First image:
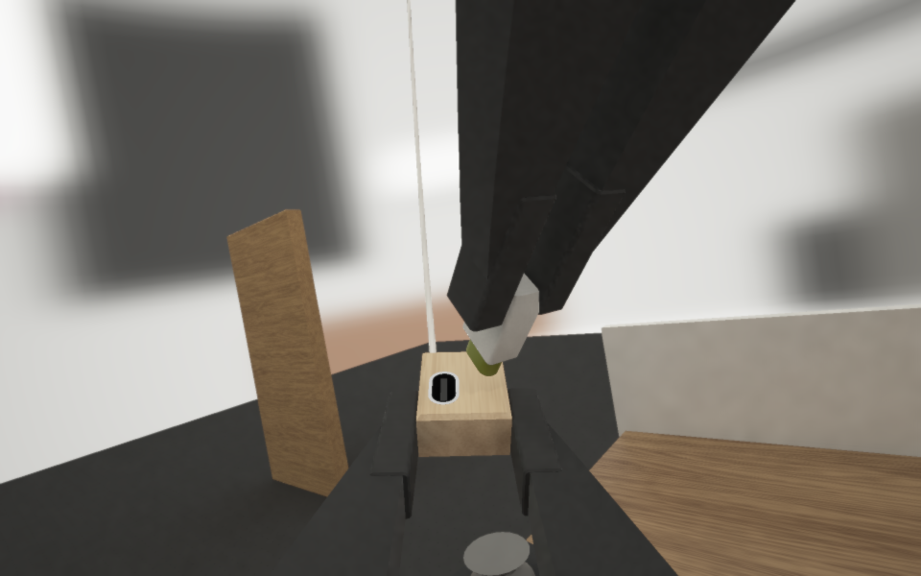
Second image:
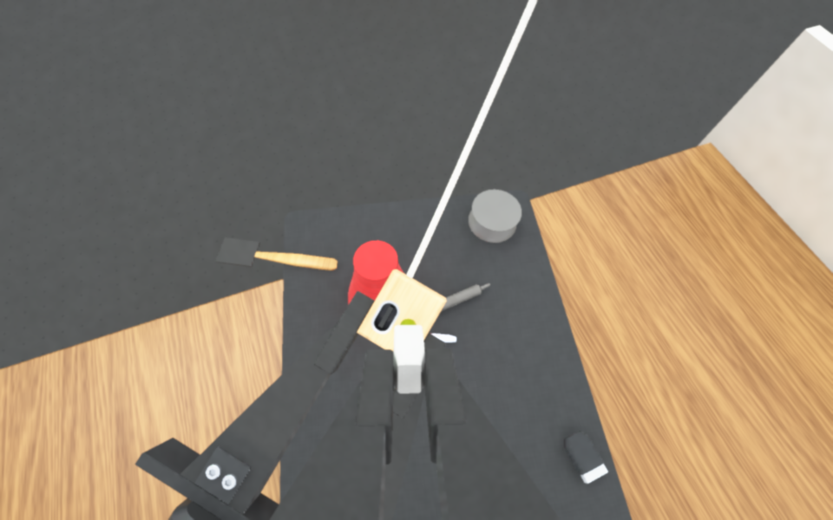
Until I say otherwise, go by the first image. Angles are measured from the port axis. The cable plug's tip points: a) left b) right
a
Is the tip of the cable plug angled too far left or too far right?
Too far left
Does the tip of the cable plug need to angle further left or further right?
Further right
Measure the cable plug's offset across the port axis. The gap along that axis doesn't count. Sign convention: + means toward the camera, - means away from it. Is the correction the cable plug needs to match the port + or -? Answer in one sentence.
The correction is +.
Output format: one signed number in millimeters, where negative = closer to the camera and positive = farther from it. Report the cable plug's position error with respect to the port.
1.5
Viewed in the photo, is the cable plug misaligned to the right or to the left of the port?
Right
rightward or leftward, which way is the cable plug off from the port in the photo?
rightward
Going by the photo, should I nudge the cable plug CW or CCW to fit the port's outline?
Nudge it 30° CW.
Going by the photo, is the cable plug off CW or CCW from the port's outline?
It's off 30° CCW.
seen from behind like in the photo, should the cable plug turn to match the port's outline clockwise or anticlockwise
clockwise
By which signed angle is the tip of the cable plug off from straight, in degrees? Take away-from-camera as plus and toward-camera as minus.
+14°
